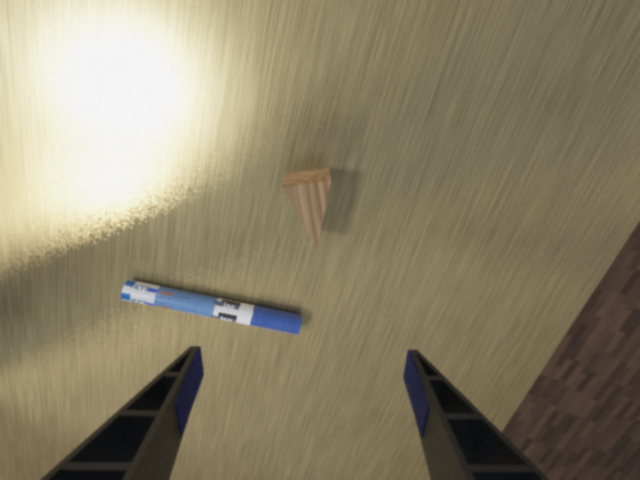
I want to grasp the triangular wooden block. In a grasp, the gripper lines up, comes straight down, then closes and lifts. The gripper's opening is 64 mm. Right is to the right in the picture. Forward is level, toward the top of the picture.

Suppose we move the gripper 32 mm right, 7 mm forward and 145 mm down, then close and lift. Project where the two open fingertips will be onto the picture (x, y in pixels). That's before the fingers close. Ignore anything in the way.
[308, 198] and [403, 201]

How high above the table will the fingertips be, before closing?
22 mm

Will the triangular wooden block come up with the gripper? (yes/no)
no

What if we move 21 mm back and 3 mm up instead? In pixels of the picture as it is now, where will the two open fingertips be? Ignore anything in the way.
[208, 417] and [401, 419]
